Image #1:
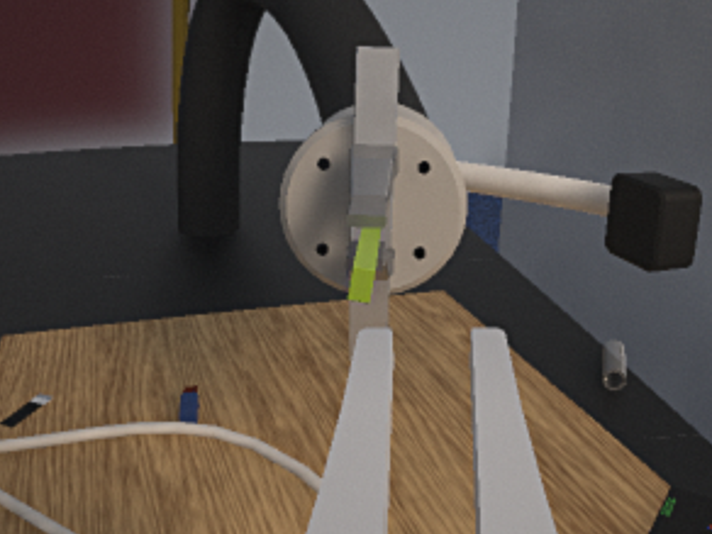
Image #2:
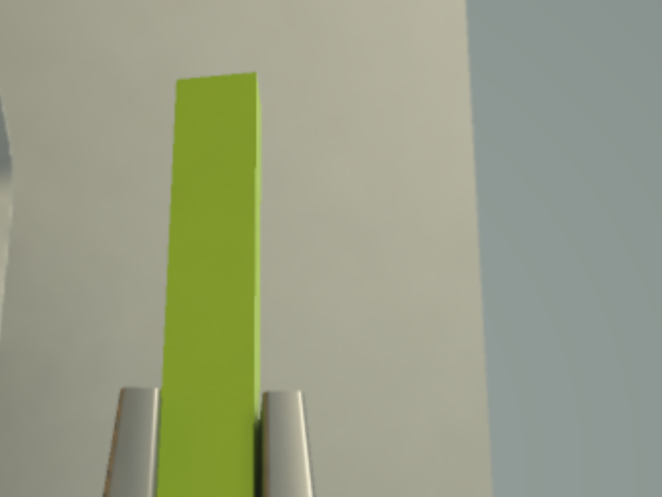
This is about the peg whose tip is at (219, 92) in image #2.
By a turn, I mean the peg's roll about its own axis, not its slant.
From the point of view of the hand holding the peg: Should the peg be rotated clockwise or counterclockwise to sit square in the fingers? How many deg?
8° clockwise
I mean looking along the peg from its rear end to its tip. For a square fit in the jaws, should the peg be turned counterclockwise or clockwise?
Clockwise
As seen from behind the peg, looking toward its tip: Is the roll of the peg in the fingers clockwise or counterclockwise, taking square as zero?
Counterclockwise
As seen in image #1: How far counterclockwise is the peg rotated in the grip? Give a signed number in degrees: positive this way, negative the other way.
-8
